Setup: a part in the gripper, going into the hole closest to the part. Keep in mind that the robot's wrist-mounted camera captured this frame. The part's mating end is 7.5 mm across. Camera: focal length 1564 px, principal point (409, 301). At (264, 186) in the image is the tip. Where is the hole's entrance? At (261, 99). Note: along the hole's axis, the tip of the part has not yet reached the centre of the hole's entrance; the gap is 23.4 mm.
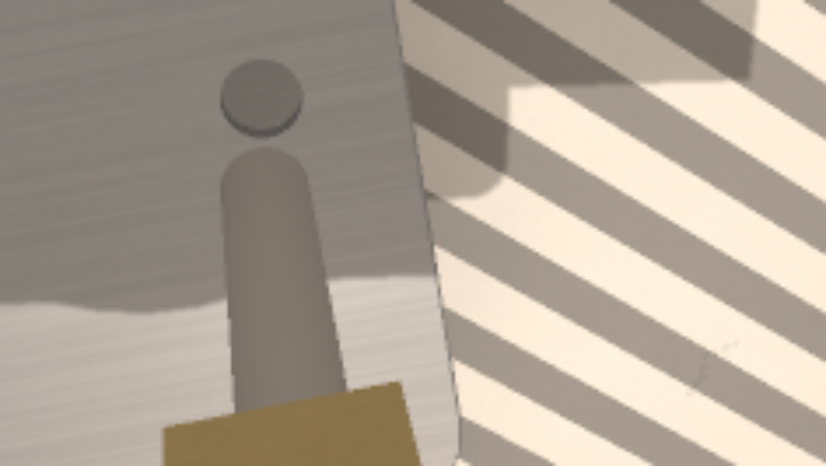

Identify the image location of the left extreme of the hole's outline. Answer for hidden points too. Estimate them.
(220, 100)
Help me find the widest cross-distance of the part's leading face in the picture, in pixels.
78 px
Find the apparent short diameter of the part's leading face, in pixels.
71 px
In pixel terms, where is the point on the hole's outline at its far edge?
(262, 138)
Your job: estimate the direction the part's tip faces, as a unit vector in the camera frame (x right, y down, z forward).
[-0.13, -0.46, 0.88]
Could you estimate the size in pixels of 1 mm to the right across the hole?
10.2
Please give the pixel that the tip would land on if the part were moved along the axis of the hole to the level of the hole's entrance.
(261, 100)
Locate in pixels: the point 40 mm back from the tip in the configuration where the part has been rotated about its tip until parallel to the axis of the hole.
(273, 421)
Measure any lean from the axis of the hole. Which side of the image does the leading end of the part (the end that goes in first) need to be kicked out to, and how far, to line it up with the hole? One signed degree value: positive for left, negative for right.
-2°
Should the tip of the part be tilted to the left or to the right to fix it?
The tip should be tilted to the right.
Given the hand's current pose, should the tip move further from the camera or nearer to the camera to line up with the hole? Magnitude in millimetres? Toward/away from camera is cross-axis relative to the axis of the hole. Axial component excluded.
nearer, 0.1 mm
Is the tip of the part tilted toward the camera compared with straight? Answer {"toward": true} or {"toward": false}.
{"toward": true}
